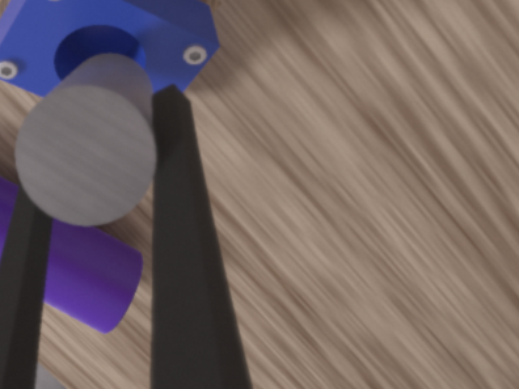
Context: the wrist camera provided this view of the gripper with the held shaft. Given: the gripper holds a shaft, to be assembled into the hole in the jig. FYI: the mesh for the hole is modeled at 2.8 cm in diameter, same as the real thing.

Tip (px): [110, 96]
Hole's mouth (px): [99, 62]
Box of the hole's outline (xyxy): [54, 24, 145, 97]
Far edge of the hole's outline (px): [100, 98]
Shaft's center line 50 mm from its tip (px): [97, 126]
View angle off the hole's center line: 37 degrees
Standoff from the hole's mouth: 12 mm
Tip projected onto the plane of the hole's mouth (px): [109, 71]
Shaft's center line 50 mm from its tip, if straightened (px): [113, 234]

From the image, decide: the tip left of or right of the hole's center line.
Right

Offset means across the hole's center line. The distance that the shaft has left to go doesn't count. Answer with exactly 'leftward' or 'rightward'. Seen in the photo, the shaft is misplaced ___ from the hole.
rightward

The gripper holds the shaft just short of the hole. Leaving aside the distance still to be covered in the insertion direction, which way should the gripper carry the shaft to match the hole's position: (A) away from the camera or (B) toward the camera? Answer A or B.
B

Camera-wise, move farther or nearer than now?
Nearer

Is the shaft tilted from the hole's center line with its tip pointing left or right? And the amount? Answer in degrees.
Right, 4 degrees

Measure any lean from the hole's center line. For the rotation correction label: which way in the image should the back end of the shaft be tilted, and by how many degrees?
Right, 4°

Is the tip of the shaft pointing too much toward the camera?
No

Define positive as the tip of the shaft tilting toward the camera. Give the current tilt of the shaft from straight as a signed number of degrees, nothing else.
-32
